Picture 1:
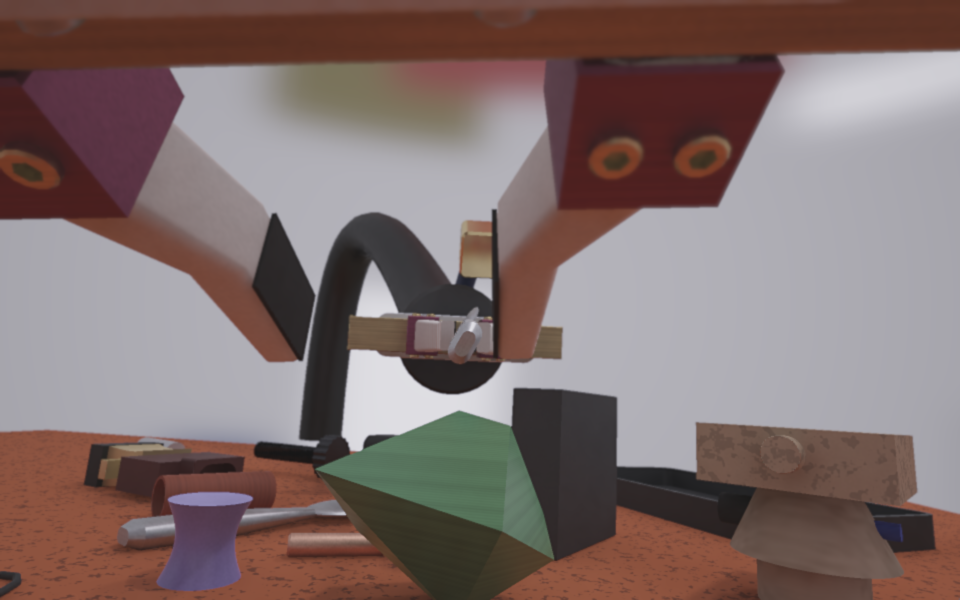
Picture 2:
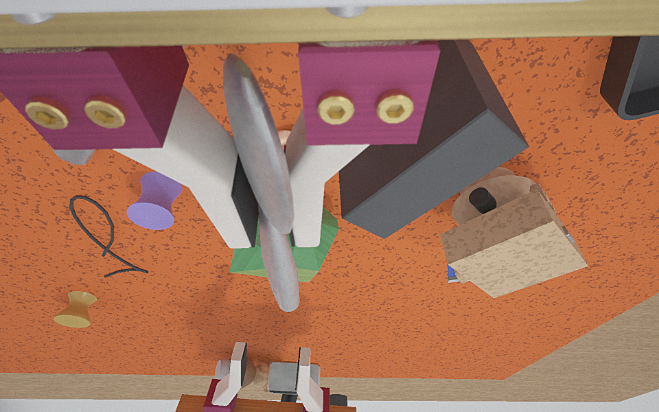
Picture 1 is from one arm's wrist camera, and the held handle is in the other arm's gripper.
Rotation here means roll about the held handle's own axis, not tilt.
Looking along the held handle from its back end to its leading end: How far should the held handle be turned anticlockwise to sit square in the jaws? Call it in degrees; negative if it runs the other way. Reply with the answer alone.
-27
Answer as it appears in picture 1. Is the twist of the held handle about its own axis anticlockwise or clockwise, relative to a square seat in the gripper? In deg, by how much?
Clockwise, 27°
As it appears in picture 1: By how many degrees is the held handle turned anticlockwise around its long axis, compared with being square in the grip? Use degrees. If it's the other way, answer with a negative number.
-27
